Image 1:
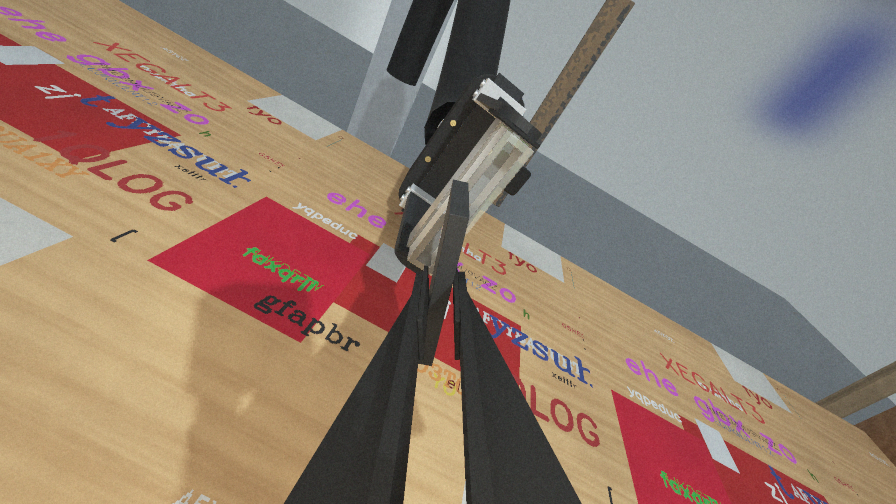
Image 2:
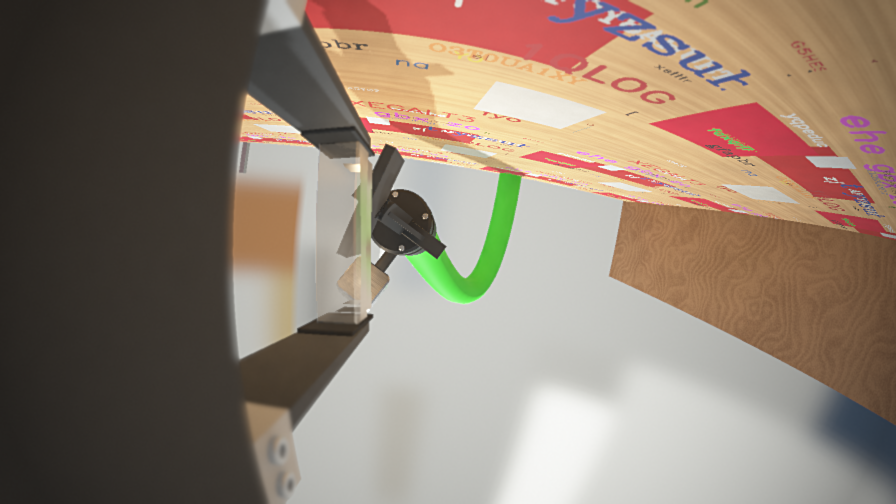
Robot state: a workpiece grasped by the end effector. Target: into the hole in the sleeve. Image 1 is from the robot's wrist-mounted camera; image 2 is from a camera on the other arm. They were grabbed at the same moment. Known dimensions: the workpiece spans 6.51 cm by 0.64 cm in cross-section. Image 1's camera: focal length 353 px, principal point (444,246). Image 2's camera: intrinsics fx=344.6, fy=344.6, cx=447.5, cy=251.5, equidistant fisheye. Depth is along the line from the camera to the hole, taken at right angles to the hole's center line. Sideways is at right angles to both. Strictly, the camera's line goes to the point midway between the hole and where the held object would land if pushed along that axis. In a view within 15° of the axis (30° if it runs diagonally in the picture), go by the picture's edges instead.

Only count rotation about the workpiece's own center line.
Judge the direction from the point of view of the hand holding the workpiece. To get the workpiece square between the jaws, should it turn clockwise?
No
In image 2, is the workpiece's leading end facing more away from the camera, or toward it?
Toward
